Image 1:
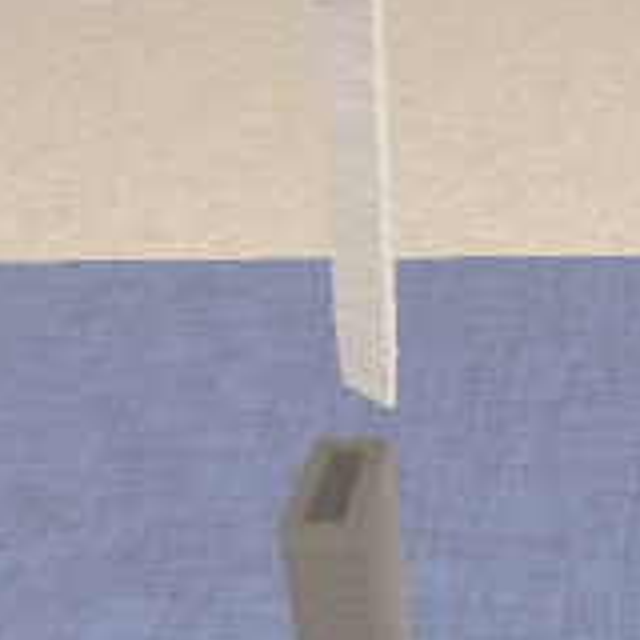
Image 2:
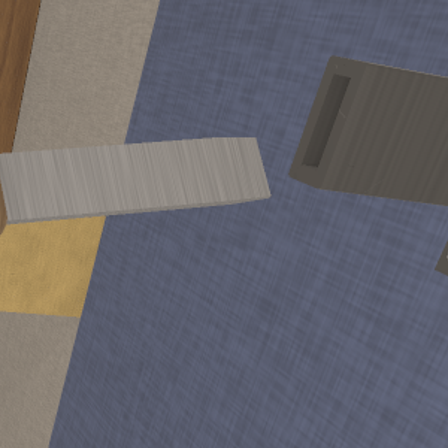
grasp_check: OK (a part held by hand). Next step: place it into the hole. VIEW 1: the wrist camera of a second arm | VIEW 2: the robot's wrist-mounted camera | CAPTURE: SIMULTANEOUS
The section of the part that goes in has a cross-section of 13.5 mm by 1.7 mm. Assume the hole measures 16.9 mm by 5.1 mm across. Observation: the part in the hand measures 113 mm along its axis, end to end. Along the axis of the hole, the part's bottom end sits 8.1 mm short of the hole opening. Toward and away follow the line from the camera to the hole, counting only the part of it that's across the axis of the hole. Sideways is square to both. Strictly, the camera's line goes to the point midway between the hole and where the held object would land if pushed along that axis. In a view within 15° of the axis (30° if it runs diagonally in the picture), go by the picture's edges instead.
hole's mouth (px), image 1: [336, 484]
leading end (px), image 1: [368, 394]
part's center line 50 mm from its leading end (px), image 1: [349, 16]
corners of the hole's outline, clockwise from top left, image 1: [331, 449], [367, 450], [341, 523], [303, 521]
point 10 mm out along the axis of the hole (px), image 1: [328, 422]
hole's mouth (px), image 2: [325, 122]
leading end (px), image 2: [262, 167]
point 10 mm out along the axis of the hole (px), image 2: [281, 115]
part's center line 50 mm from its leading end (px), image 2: [20, 187]
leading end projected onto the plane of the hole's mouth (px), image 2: [296, 172]
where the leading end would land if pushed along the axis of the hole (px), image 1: [373, 444]

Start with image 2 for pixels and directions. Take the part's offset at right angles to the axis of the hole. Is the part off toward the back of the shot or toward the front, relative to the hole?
Toward the back

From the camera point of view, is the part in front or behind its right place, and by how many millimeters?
Behind, 4 mm

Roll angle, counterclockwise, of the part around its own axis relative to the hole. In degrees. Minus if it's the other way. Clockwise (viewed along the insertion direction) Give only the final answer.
43

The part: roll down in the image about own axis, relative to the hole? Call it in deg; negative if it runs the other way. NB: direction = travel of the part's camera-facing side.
-43

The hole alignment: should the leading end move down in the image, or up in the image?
up

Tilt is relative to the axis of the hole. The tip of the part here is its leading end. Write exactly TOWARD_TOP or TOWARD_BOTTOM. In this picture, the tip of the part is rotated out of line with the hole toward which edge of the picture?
TOWARD_TOP

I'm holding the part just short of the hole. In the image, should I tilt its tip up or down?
Down

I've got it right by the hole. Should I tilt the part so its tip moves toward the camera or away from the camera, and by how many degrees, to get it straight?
Tip away from the camera, 2°
